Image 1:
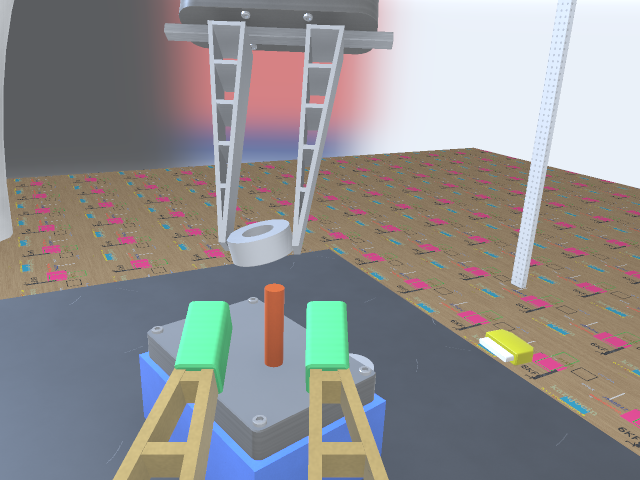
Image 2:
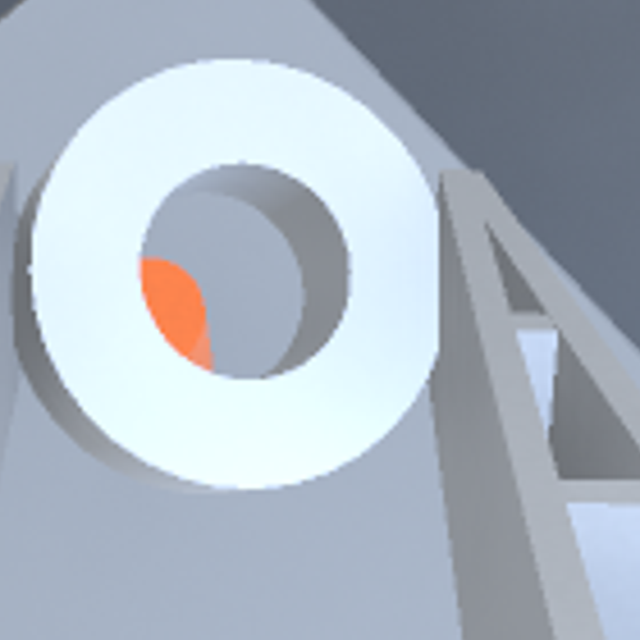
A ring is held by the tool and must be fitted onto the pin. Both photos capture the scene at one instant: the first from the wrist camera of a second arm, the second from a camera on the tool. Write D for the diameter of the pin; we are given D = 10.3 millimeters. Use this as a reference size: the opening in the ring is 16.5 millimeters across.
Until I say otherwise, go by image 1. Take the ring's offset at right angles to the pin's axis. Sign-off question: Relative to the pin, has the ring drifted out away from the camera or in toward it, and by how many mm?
Out away from the camera, 1 mm
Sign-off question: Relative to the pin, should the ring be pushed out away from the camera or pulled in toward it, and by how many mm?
In toward the camera, 1 mm
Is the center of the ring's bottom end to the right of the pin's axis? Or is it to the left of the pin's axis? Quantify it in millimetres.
Left, 6 mm
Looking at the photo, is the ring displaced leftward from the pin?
Yes
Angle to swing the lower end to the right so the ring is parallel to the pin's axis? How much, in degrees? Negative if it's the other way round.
-15
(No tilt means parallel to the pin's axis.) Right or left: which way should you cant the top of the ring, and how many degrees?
Right, 15 degrees
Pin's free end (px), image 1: [274, 287]
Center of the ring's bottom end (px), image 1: [264, 253]
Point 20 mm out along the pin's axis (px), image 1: [275, 252]
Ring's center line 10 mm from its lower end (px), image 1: [259, 235]
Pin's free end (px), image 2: [148, 313]
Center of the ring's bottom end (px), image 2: [206, 292]
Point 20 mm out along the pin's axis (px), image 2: [136, 281]
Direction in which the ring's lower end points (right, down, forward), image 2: [-0.29, 0.15, 0.95]
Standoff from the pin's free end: 19 mm
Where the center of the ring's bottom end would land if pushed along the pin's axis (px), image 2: [210, 320]
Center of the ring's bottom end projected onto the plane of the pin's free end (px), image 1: [264, 286]
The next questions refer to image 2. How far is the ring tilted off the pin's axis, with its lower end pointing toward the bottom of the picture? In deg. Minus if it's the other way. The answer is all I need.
0
